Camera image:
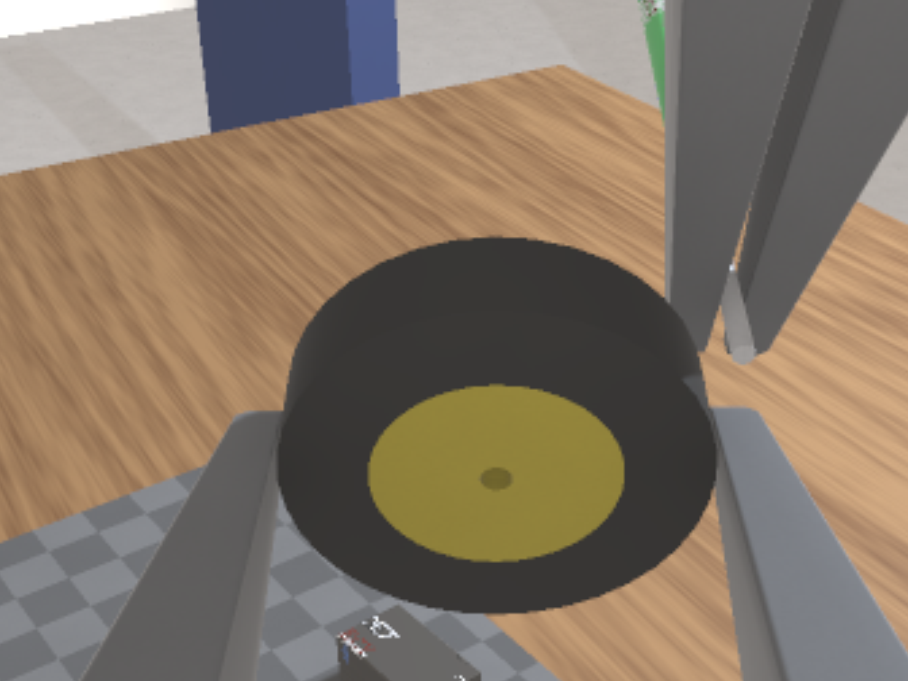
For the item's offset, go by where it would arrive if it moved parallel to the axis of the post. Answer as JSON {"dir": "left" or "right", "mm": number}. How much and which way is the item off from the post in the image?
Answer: {"dir": "left", "mm": 30.5}

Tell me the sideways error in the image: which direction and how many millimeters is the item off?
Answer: Left, 30.5 mm

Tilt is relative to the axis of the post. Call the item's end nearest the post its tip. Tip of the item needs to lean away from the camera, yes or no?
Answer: Yes

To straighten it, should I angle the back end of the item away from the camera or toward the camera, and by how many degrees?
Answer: Toward the camera, 3 degrees

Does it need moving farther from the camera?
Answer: Yes.

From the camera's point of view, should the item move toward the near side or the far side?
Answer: Toward the far side.

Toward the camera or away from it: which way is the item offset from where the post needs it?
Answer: Toward
